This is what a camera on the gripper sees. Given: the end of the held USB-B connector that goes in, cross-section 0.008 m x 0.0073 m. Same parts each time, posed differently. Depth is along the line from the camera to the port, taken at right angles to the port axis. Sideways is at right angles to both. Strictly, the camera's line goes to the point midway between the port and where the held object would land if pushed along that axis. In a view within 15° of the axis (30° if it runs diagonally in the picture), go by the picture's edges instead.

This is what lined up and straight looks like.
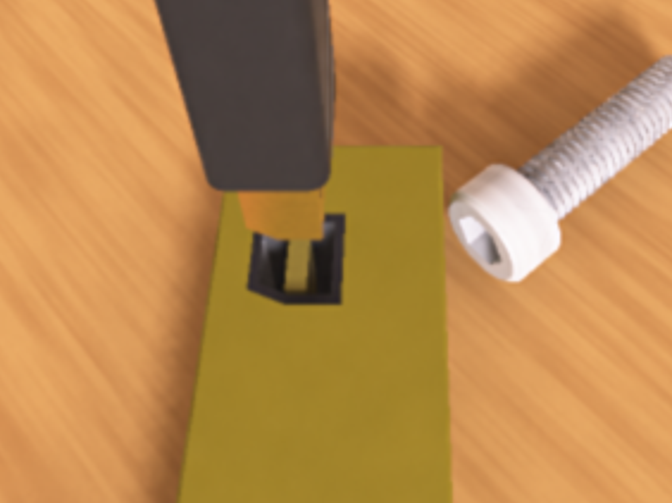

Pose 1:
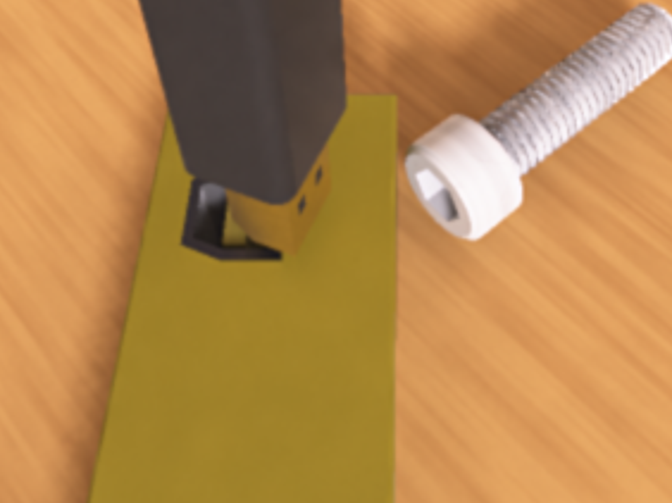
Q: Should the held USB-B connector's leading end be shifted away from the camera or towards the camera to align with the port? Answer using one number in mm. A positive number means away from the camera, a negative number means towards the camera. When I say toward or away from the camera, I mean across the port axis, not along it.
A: 2.2
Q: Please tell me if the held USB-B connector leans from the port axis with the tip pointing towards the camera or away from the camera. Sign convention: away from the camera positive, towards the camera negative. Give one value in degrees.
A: -2.1
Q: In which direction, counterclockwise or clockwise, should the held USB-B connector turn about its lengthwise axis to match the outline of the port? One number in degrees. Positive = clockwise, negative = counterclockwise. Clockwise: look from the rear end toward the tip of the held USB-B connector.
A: -22.0
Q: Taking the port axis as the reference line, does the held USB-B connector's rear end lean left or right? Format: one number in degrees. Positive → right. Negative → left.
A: 1.5

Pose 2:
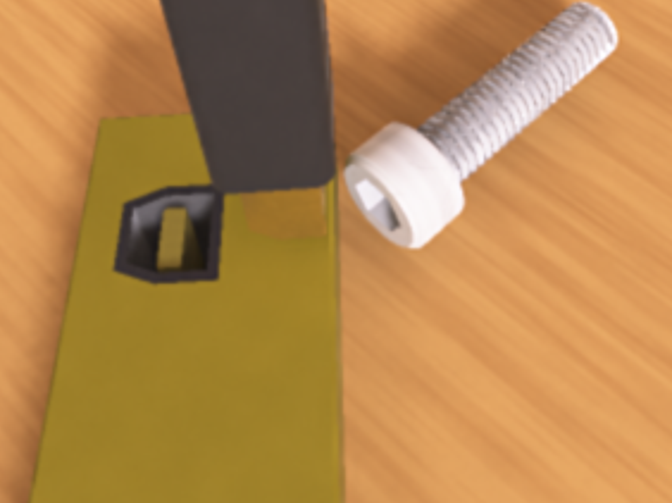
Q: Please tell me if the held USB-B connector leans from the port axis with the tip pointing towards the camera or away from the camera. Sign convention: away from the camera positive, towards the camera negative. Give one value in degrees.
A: 0.0
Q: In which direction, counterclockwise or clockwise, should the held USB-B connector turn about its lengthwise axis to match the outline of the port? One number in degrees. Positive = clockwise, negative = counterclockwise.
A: 0.7
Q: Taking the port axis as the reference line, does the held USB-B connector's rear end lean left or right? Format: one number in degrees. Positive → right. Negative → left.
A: 0.0

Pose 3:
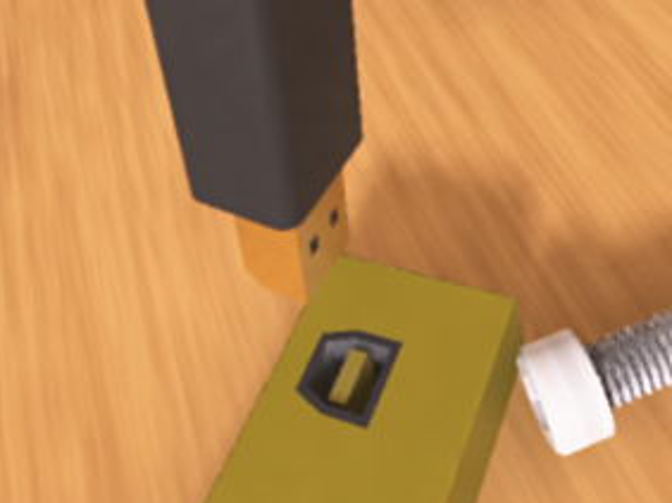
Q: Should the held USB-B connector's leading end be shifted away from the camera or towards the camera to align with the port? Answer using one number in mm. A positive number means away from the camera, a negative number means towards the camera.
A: 3.6
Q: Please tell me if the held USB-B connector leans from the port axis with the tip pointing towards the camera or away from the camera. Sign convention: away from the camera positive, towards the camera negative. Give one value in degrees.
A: -1.8
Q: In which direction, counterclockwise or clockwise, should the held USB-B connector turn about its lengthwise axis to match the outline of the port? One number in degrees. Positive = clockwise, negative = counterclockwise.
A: -2.7
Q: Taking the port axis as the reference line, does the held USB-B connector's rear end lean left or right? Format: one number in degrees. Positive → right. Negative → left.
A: 10.2

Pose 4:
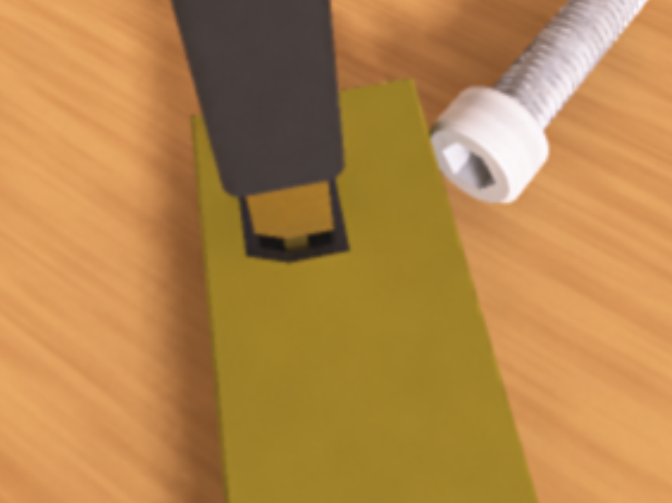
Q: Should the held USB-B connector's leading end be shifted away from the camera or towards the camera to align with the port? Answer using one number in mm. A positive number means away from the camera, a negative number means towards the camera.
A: 0.0
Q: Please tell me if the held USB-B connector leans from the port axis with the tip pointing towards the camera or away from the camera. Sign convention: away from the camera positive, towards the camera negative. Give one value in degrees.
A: 0.3
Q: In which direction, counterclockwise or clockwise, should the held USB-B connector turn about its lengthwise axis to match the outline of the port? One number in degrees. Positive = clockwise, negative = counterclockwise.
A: 0.0
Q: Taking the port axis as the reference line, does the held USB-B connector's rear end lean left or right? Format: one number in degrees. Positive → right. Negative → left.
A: -0.1

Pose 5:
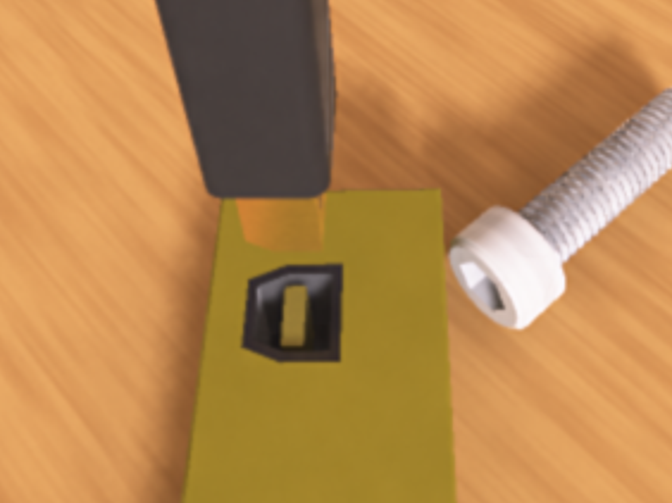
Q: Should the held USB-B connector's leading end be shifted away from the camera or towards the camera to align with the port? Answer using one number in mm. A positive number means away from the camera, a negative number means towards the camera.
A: -4.3
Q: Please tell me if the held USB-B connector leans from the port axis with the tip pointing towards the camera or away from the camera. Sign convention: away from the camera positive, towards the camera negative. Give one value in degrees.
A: -2.4
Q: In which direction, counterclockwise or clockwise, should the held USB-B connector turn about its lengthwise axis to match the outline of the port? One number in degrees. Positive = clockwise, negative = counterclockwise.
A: -1.0
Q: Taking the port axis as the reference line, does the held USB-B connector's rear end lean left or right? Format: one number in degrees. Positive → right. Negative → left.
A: 0.5

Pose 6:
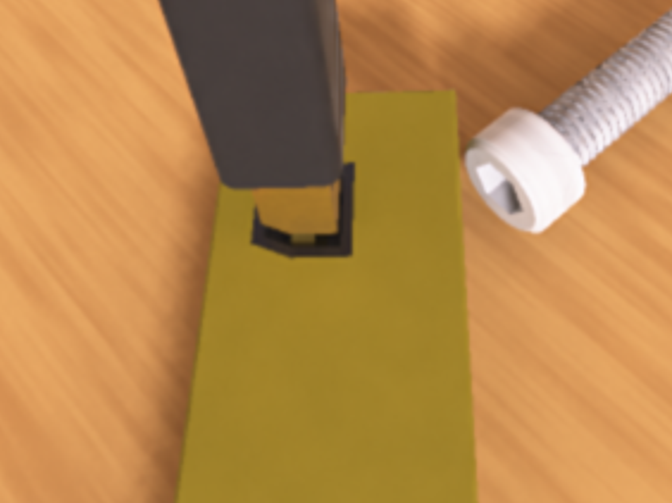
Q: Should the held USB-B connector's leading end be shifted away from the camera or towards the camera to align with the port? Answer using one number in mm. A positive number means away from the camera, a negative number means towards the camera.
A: 0.0
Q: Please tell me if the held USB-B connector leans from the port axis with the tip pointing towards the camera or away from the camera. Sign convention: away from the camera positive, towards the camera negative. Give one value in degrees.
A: -0.1
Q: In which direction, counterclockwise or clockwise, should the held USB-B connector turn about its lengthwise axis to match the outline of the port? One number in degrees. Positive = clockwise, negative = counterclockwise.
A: 0.0
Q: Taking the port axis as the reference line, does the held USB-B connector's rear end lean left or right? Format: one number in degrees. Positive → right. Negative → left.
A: -0.1

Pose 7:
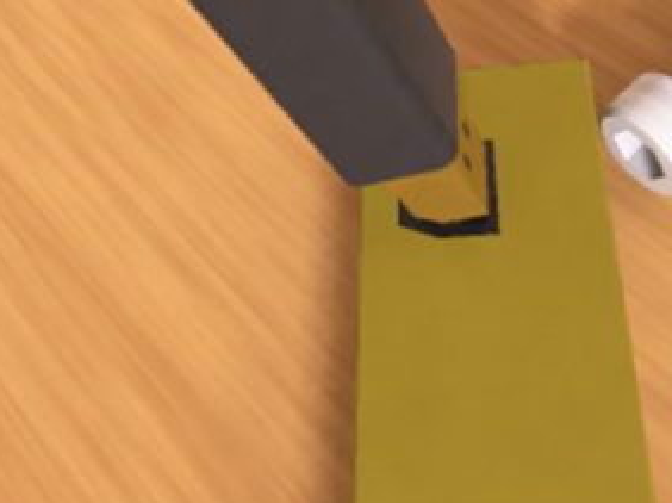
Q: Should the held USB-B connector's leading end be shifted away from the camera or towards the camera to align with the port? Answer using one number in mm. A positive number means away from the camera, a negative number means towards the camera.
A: 1.8
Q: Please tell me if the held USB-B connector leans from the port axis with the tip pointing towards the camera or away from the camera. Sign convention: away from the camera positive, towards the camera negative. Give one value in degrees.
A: -5.8
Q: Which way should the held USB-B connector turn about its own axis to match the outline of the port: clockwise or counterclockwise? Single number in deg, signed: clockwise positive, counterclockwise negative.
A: 0.0
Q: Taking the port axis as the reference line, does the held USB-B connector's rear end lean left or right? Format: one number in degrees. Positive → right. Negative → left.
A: -13.1
